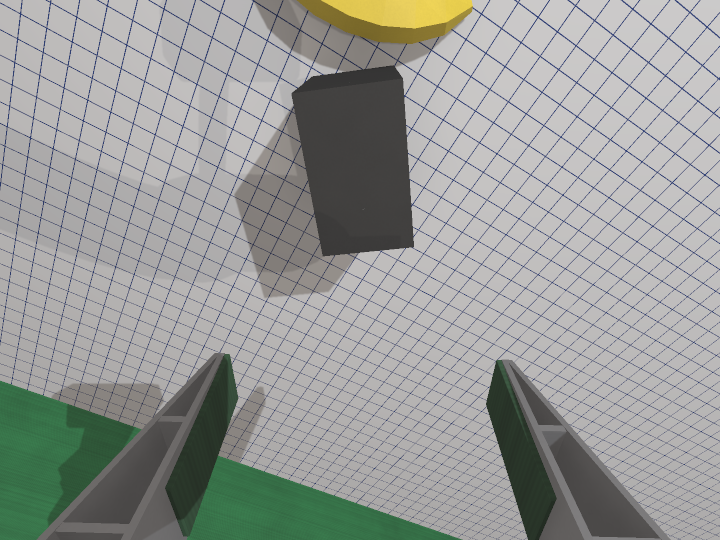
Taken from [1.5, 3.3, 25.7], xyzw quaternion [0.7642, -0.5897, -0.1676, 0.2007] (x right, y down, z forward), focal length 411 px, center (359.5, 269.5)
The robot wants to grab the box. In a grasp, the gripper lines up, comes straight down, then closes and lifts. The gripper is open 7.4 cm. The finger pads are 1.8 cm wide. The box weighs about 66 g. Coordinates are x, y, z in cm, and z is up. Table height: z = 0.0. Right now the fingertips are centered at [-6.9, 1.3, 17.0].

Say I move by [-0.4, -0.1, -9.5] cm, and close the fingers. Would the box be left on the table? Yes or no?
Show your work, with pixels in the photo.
Open fingertips: [290, 242] and [440, 245]
Their height above the table: 7.5 cm
Way in: clear.
Between the pads: nothing. They close 0.3 cm short of it.
Answer: Yes

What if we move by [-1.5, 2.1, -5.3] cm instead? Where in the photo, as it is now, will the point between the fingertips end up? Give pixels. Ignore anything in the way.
[304, 300]

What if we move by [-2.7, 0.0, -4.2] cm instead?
[347, 350]

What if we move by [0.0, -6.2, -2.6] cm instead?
[528, 359]

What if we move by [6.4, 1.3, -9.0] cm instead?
[373, 93]

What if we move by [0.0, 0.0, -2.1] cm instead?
[363, 333]

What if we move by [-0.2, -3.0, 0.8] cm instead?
[461, 424]

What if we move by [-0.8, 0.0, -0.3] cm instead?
[355, 391]
